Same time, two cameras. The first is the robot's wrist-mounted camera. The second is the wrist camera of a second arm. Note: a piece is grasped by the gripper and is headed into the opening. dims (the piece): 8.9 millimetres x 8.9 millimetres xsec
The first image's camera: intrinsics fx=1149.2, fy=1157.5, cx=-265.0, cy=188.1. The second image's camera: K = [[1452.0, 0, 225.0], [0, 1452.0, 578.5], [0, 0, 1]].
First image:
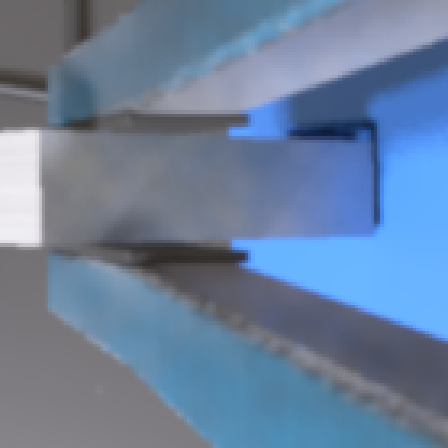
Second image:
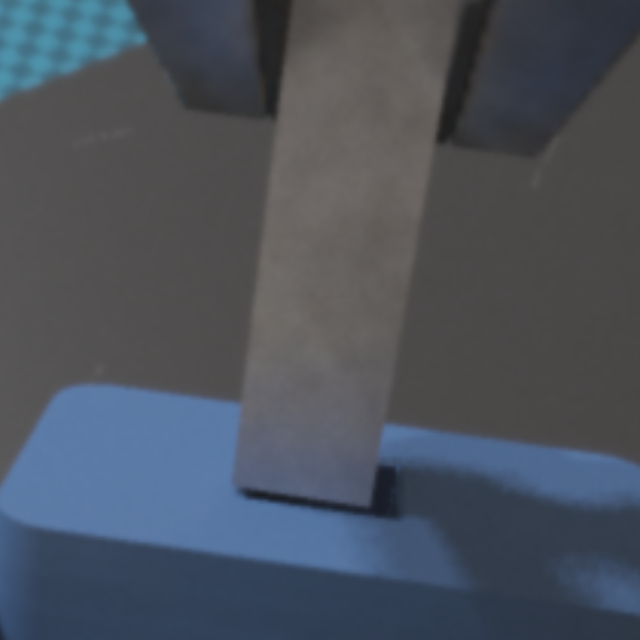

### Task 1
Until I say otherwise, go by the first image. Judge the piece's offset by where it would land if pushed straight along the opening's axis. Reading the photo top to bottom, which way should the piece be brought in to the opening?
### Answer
Toward the top
